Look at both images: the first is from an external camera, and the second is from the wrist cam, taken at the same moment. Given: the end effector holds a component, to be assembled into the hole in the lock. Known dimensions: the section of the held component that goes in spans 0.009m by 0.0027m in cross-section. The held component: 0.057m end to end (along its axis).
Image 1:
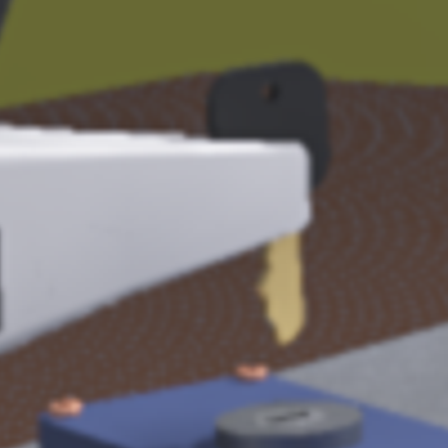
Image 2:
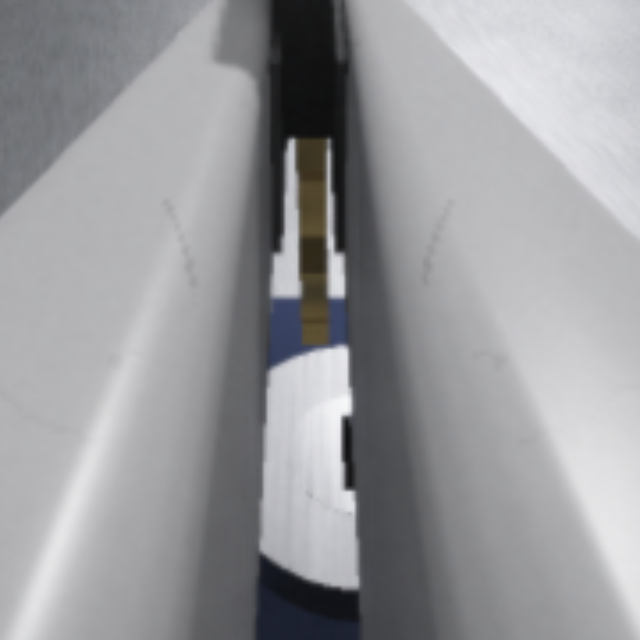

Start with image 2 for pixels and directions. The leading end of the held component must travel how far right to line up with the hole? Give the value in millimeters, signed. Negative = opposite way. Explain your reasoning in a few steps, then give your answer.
Bottom at (315, 334), hole at (357, 450)
Gap along the axis ≈ 14.5 mm
Pushed straight in, it lands at (316, 435)
Its miss has a component of 41.7 px left
Scale that way ≈ 9.12 px/mm
Offset = 41.7 / 9.12 = 4.6 mm
Answer: 4.6

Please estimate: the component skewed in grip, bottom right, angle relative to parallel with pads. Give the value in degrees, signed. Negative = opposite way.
1

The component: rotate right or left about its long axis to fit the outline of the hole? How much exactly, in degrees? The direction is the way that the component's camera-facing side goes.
left, 1 degree

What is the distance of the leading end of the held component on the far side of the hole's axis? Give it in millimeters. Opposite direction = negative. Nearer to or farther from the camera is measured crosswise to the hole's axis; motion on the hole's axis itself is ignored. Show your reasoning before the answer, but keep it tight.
Image 2: bottom at (315, 334), hole at (357, 450)
Image 1: bottom at (282, 340), hole at (288, 417)
Let g be the gap along the axis, d the offset away from image 2's camera, and s the offset to the right in image 2
s ≈ -4.6 mm
In image 2 it looks 10.6 mm out along the axis: 0.64 g + 0.77 d + 0.03 s = 10.6
In image 1 it looks 15.3 mm out along the axis: 0.98 g + 0.11 d - 0.19 s = 15.3
Solving: g = 14.5 mm, d = 1.9 mm
Answer: 1.9

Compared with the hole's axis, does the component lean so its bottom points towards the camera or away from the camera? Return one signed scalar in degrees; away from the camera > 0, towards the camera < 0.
1

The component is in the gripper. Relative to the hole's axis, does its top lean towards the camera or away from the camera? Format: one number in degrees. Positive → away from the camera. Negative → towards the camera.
-1
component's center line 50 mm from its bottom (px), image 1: (266, 96)
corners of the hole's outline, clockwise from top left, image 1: (264, 420), (304, 412), (313, 414), (272, 423)
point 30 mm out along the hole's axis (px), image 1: (282, 269)
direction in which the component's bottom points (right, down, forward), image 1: [0.07, 1.00, -0.06]
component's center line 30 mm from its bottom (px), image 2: (309, 81)
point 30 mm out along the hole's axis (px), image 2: (362, 224)
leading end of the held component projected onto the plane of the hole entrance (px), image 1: (285, 412)
